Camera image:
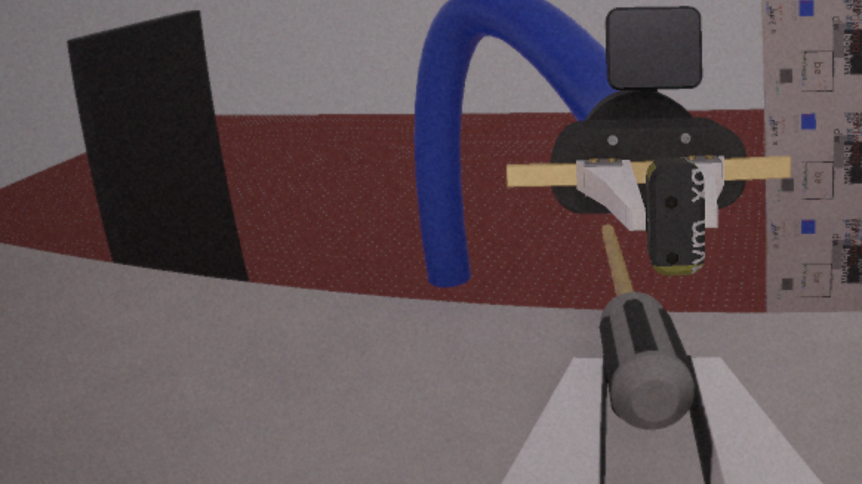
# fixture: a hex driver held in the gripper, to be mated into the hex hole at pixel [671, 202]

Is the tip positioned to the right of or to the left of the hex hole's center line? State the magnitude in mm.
20.5 mm left
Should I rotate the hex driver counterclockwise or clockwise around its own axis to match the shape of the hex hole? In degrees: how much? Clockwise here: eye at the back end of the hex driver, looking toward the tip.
Unclear from this view: somewhere between 12° clockwise and 17° counterclockwise. I'd look again from closer, or from another side.
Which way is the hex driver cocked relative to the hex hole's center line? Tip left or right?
Left
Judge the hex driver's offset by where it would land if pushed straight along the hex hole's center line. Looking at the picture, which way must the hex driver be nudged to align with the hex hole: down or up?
Up
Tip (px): x=607, y=229
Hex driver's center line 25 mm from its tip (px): x=613, y=249
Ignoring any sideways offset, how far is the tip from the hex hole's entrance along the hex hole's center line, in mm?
Unclear from nearly end-on: roughly 0 to 21 mm. A side view would settle it.
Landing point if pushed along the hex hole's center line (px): x=607, y=223
